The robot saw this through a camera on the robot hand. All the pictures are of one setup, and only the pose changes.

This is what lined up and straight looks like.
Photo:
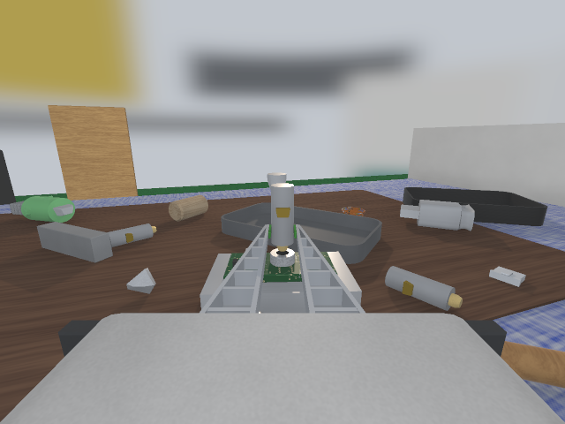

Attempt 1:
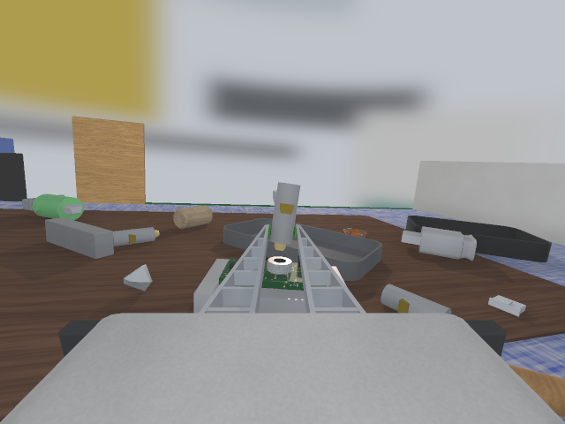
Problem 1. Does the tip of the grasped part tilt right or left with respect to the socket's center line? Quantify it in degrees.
left, 4°

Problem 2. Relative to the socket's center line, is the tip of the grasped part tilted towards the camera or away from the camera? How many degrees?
towards, 5°

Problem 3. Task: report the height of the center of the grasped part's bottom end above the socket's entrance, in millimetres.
9.4 mm

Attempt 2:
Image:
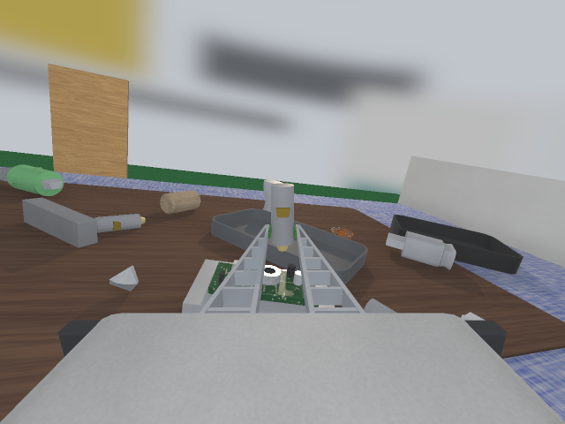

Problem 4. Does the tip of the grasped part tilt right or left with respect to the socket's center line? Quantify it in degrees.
right, 10°

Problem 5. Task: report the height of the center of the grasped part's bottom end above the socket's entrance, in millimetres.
17.6 mm

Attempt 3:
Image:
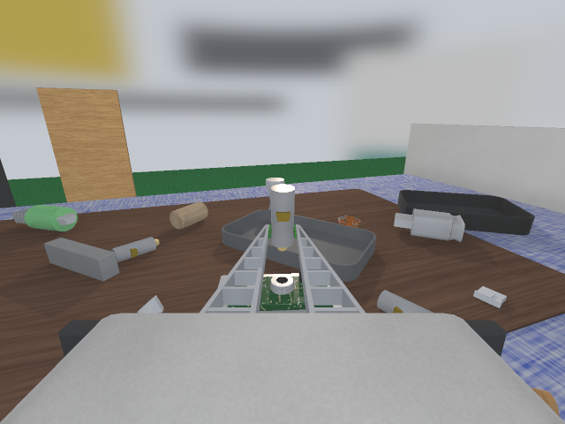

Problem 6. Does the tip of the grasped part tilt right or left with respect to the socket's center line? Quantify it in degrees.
0°

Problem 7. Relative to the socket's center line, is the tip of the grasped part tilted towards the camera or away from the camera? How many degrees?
away, 5°

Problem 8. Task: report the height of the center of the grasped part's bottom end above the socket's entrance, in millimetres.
28.1 mm

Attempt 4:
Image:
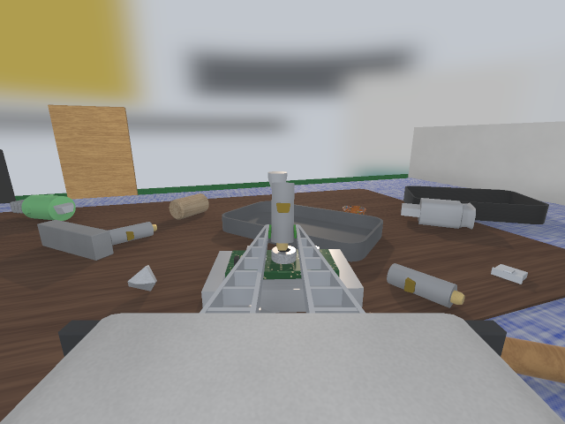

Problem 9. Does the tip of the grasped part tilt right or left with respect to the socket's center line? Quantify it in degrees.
left, 1°

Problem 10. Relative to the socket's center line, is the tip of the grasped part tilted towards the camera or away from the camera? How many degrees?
towards, 13°

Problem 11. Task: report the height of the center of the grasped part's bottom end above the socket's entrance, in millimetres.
1.4 mm

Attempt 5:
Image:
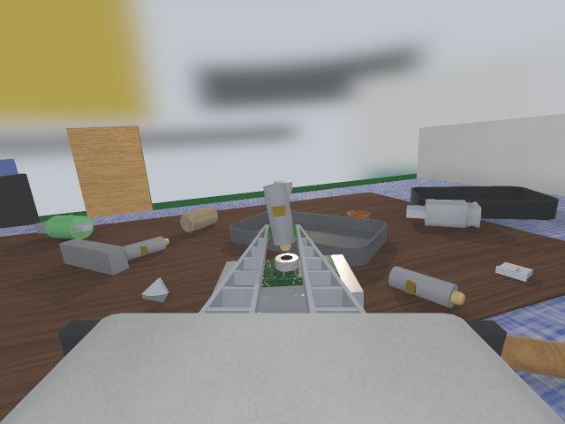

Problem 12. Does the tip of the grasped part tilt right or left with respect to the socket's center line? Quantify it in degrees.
right, 6°

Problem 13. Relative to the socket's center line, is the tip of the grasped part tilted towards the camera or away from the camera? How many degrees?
towards, 3°

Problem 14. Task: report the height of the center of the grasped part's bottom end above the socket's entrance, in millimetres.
9.7 mm

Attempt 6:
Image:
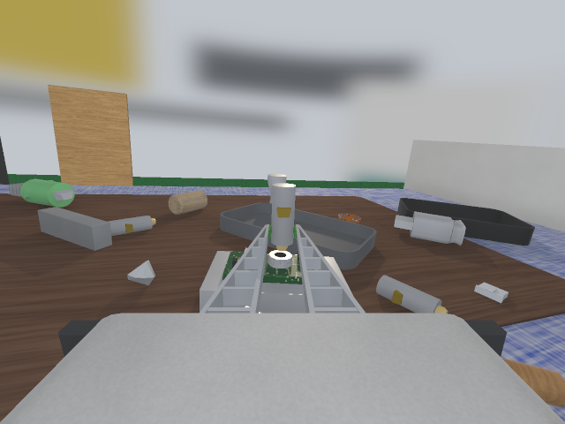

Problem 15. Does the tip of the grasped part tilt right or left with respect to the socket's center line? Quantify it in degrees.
right, 3°

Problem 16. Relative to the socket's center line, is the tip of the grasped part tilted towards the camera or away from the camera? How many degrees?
0°

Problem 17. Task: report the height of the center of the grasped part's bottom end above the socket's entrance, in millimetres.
7.0 mm
